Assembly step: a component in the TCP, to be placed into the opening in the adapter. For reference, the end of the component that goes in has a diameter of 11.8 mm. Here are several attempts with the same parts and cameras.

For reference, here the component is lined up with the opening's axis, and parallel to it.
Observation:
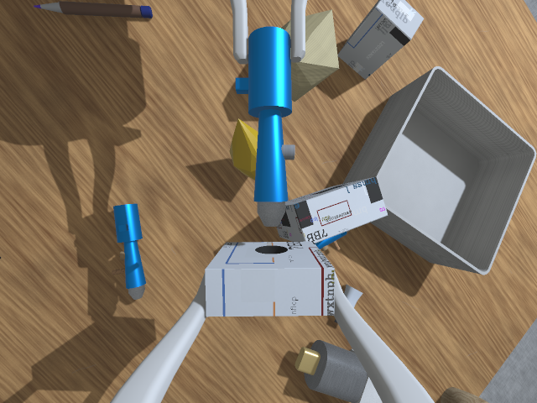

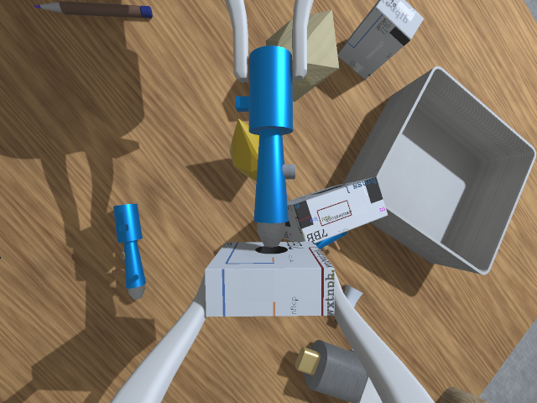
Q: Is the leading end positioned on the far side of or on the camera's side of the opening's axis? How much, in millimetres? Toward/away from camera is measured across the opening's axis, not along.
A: 1.9 mm to the camera's side
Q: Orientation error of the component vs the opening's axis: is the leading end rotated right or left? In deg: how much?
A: 0 deg
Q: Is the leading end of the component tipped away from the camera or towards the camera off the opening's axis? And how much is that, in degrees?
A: 0 deg
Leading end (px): (271, 245)

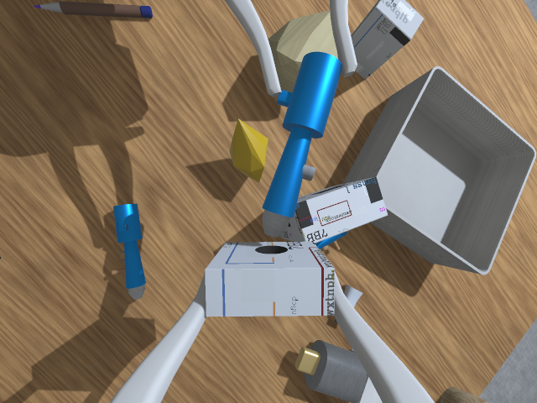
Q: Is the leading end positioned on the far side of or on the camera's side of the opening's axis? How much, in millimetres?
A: 3.5 mm to the far side
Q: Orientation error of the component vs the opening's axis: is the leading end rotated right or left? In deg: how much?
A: 17 deg left
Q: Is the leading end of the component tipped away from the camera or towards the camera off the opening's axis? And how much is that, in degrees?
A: 0 deg
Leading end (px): (271, 235)

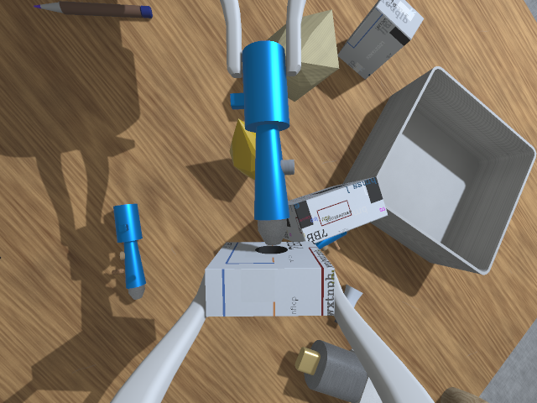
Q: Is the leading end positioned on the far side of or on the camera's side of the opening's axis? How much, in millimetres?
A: 4.5 mm to the camera's side
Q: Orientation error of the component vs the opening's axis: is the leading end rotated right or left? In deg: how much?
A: 2 deg right
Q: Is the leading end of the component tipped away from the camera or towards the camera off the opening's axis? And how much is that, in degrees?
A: 1 deg towards
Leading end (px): (273, 243)

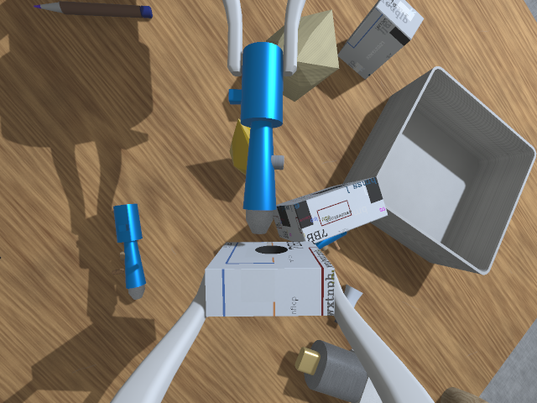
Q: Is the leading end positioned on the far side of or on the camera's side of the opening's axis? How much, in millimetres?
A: 2.6 mm to the far side
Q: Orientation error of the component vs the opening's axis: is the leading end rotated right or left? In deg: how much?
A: 2 deg left
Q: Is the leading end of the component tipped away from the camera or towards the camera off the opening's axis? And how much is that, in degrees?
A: 1 deg towards
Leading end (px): (259, 232)

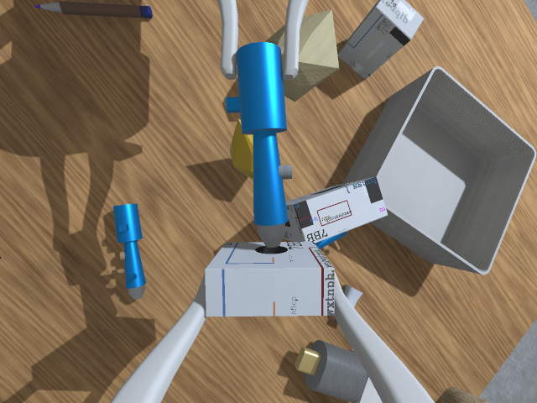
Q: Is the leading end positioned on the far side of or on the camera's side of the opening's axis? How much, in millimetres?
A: 0.2 mm to the camera's side
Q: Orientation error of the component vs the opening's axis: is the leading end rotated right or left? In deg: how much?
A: 4 deg right
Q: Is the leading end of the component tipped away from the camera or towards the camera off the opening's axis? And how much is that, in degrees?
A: 5 deg away
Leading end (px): (272, 245)
